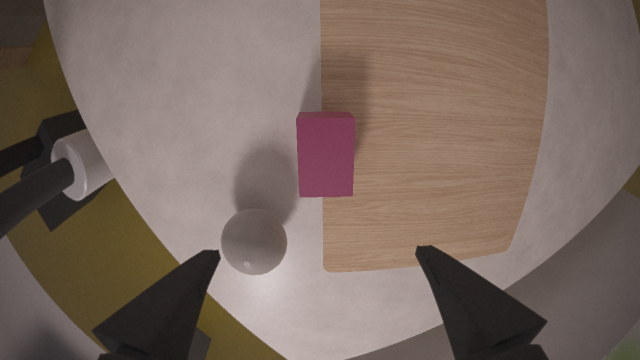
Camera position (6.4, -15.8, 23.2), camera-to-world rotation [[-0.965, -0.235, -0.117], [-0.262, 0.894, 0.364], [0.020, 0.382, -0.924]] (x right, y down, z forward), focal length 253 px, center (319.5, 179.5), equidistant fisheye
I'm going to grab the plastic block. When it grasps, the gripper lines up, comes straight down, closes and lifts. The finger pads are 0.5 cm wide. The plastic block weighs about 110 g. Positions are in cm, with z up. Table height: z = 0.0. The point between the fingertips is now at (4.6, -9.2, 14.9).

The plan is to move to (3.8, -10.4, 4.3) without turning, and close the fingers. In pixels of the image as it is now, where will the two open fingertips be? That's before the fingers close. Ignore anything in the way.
(275, 158) and (383, 156)

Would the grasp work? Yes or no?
No

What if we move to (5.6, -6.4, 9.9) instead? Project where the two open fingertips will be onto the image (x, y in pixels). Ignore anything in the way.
(225, 233) and (356, 233)

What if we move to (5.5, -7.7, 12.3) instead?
(217, 239) and (373, 238)

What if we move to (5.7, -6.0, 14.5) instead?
(201, 285) and (365, 289)

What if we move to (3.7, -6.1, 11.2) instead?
(248, 256) and (386, 253)

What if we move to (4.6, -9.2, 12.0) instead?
(236, 219) and (397, 216)
